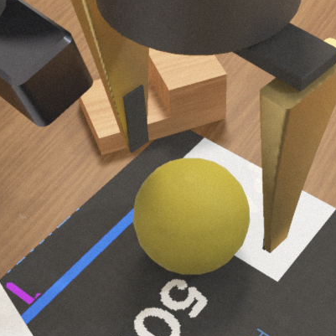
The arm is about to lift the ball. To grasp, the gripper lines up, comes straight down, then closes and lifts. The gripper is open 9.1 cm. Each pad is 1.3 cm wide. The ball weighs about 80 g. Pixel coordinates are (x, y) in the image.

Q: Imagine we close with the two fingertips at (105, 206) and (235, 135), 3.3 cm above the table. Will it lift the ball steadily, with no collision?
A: No.
